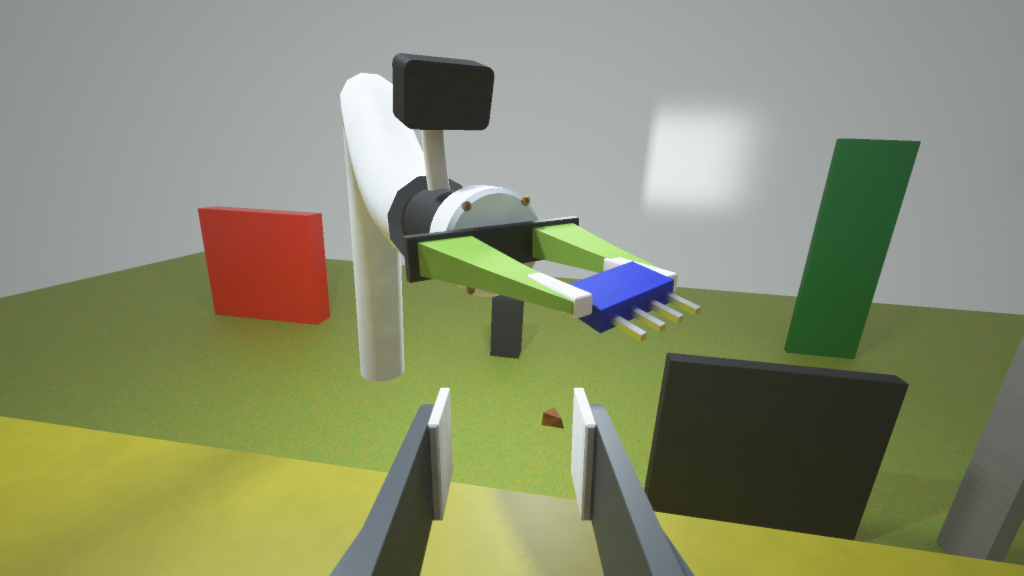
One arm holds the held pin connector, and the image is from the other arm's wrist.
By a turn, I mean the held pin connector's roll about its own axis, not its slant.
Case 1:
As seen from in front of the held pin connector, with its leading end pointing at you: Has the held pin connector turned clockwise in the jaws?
no
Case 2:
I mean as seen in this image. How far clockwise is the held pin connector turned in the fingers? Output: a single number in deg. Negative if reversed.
-8
